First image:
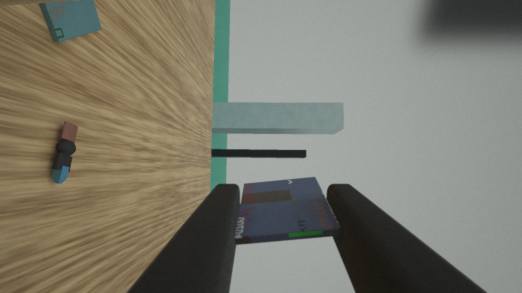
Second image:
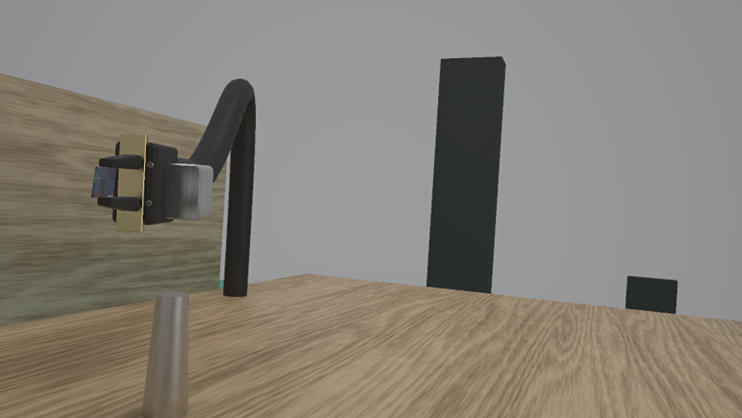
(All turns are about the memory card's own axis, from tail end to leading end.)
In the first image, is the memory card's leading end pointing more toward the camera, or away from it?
away
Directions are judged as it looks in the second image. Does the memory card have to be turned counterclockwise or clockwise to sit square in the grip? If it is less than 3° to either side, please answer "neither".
counterclockwise
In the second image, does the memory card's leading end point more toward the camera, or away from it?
toward
